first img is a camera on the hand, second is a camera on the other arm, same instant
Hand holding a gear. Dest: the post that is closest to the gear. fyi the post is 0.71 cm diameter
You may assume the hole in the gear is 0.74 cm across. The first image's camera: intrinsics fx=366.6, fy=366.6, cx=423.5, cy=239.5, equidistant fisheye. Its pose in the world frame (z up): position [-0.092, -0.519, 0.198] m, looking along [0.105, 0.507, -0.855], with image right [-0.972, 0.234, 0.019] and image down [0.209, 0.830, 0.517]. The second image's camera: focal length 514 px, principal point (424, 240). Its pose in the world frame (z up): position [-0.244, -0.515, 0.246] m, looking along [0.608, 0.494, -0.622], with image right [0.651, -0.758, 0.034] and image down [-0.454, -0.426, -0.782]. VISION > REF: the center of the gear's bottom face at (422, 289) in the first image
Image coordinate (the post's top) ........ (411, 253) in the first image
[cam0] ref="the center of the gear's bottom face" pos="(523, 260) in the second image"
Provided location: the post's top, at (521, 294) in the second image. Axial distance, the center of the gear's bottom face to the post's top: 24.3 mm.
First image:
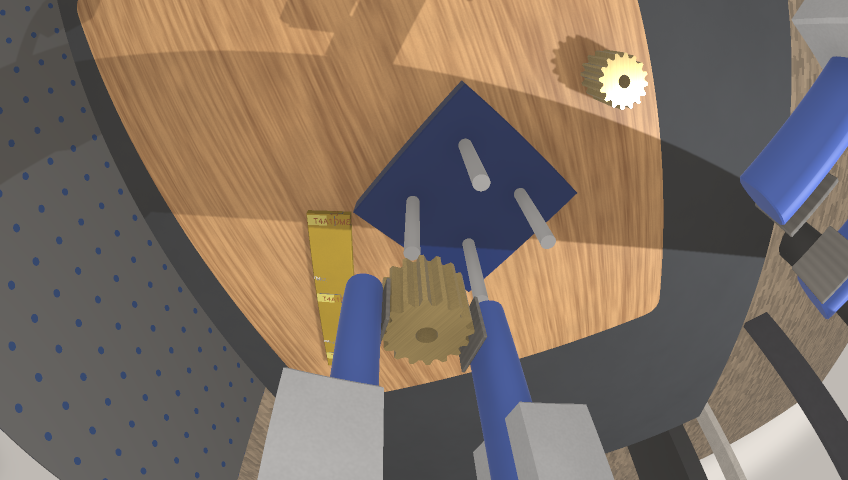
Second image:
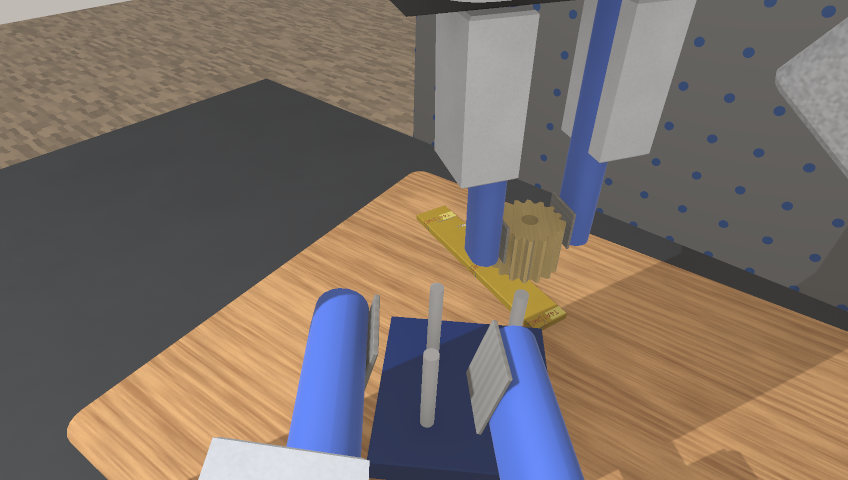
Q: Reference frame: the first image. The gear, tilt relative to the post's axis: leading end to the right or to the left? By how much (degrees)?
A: left, 2°
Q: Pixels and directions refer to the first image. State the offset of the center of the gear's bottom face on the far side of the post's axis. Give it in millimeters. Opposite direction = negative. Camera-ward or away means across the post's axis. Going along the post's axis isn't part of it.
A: -0.1
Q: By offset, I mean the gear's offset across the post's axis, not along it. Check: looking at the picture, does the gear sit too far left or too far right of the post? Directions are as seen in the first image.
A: Too far right
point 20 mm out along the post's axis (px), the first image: (411, 282)
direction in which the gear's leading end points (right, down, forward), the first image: [-0.06, -0.53, 0.85]
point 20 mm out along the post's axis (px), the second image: (528, 264)
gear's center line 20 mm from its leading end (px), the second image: (528, 226)
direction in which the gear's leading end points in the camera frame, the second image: [0.00, 0.78, 0.63]
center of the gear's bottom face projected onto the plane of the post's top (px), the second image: (515, 297)
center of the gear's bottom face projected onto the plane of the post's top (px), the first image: (421, 253)
